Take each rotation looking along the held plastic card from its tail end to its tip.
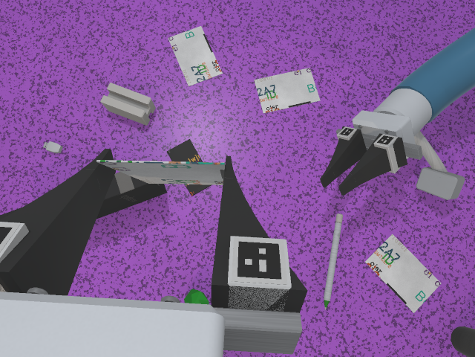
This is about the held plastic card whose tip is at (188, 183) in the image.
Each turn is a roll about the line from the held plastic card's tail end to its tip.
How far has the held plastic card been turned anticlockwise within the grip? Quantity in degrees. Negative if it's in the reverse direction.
+2
